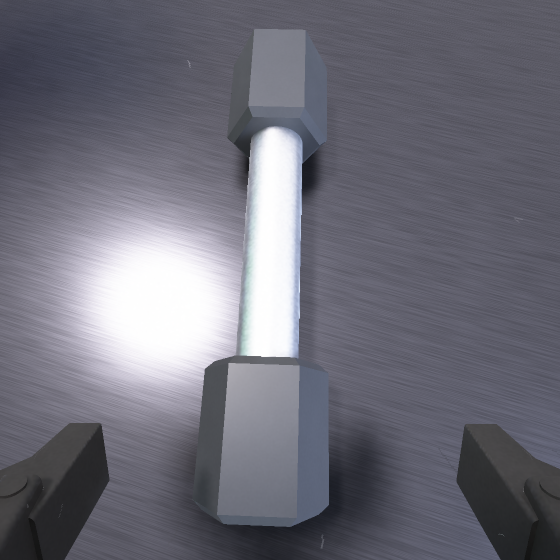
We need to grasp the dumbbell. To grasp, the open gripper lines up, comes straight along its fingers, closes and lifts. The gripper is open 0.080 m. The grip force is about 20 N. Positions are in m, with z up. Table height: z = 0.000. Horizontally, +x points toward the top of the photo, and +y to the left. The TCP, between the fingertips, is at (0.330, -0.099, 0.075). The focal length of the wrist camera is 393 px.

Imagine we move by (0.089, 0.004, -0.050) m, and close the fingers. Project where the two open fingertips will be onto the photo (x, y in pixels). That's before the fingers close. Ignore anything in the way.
(177, 212) and (367, 211)

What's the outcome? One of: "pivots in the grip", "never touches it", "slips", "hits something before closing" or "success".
success
